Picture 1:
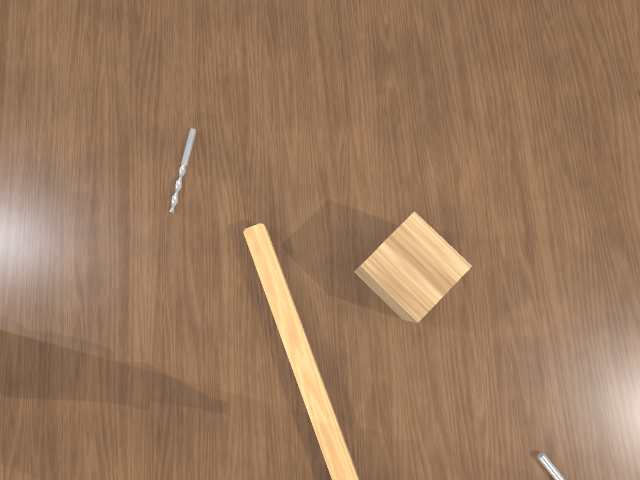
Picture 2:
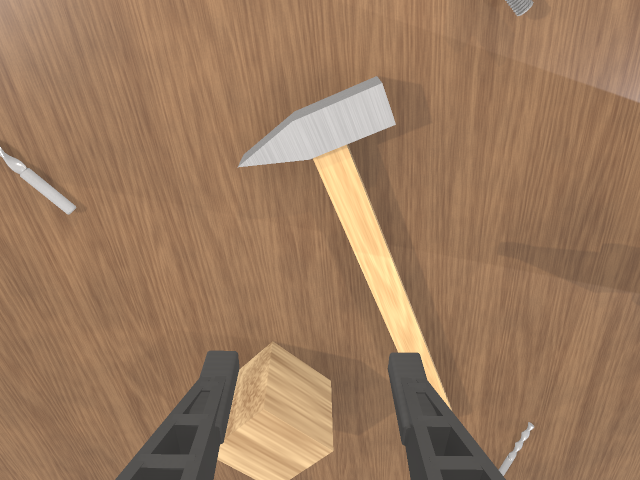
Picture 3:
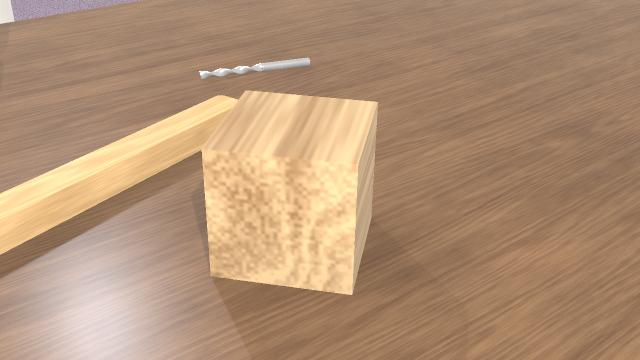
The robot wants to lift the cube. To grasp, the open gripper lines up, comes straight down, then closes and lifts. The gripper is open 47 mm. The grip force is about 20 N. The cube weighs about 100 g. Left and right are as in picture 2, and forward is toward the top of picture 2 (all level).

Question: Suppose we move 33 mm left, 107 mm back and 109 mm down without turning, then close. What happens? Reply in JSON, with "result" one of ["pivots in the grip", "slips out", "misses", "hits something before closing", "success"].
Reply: {"result": "slips out"}

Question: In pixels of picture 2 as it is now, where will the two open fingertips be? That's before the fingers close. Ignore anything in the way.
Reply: (231, 356) and (302, 357)

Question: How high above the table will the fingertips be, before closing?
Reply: 14 mm
